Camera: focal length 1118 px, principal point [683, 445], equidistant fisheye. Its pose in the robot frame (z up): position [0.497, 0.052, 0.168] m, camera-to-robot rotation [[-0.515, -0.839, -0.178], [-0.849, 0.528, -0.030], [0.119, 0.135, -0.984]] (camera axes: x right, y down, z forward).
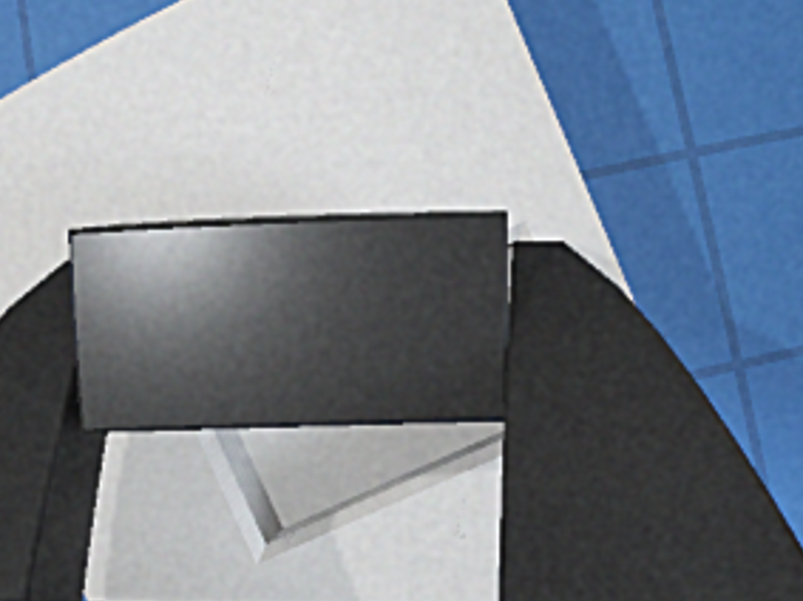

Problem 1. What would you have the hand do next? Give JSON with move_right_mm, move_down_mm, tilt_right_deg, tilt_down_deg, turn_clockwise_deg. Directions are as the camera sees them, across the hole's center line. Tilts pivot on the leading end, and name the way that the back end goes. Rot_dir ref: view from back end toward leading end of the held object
{"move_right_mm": 6.7, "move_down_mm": 11.9, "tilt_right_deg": -3, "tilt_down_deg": -5, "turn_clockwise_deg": -23}

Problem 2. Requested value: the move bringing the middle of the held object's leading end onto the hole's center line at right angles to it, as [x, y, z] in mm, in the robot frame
[-13.7, 0.5, 0.0]

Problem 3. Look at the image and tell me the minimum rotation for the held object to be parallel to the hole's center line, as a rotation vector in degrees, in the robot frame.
[0, 6, 0]

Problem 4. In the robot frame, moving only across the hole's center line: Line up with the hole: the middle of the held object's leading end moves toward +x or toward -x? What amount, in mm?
13.7 mm -x

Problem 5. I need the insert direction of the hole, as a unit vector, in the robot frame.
[0.00, 0.00, -1.00]

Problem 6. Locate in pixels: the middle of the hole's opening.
[384, 395]

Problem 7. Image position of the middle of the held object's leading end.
[312, 303]

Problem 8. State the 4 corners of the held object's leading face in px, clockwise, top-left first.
[132, 227], [499, 214], [500, 382], [140, 393]

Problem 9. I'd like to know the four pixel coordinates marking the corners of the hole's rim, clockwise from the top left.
[190, 389], [517, 239], [588, 403], [262, 547]

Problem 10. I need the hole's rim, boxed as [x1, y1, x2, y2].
[190, 239, 588, 547]

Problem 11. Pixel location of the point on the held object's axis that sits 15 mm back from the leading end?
[291, 318]

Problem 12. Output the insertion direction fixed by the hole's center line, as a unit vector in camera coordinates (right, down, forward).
[-0.12, -0.14, 0.98]

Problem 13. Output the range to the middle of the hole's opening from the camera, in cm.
14.3 cm

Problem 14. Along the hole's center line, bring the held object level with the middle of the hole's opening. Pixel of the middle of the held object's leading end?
[331, 302]
